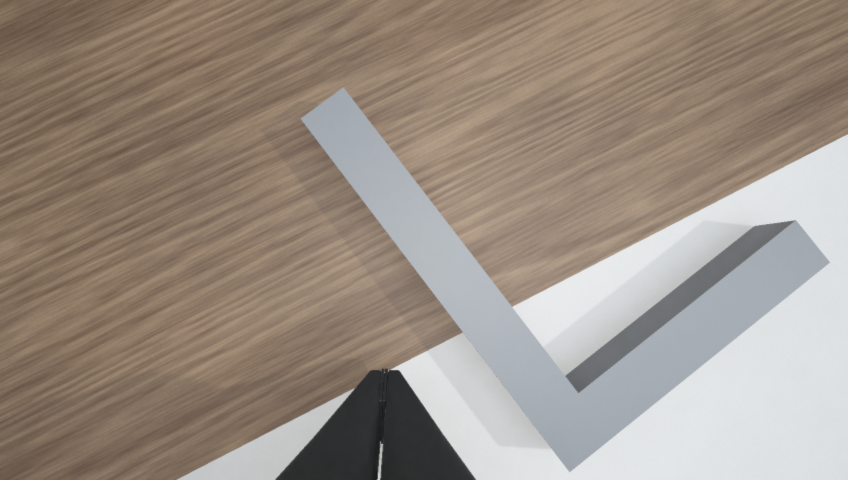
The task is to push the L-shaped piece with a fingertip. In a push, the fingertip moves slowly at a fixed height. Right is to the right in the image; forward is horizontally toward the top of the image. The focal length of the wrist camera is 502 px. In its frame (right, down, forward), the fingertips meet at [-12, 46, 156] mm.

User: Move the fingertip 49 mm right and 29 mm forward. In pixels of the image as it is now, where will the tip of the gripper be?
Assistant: [541, 295]

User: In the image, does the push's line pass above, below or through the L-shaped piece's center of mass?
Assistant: Through it

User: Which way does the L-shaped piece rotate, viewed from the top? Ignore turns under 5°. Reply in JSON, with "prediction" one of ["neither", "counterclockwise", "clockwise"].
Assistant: {"prediction": "neither"}
